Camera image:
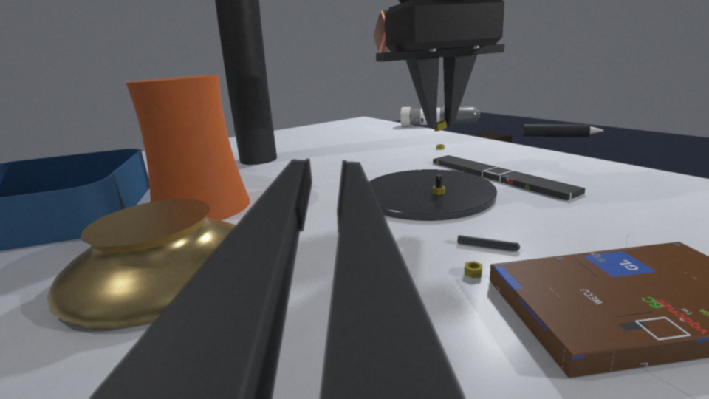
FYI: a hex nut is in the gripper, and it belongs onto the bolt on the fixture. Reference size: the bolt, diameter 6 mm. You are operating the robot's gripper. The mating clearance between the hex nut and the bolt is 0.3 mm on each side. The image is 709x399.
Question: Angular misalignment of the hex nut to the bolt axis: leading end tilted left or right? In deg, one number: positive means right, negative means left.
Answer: 21
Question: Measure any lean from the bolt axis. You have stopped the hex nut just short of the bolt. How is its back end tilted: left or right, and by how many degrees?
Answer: Left, 21°
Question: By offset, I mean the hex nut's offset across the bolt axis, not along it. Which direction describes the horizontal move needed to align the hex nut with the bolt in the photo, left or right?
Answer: Left
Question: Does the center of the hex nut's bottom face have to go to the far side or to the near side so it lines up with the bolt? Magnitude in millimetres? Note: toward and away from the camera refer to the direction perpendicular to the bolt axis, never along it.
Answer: Hard to tell from this view: somewhere between 8.0 mm to the near side and 4.0 mm to the far side. I'd look again from closer, or from another side.
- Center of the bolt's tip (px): x=438, y=175
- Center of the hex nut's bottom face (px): x=441, y=128
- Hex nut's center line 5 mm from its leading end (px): x=438, y=123
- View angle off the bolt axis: 73°
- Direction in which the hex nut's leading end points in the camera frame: [0.43, 0.85, 0.31]
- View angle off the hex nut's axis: 76°
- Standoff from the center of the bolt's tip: 39.7 mm
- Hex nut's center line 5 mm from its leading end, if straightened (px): x=441, y=122
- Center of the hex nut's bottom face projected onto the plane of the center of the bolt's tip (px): x=440, y=176
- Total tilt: 22°
